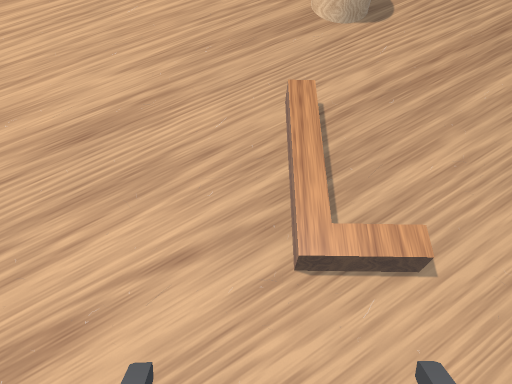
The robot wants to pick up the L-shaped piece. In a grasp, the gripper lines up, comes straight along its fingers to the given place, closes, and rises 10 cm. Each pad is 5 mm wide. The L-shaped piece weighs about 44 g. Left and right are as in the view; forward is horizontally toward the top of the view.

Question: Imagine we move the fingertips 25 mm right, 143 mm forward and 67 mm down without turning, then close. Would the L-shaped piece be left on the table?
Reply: Yes.

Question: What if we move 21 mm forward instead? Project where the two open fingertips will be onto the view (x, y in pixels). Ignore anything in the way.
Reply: (164, 278) and (398, 279)
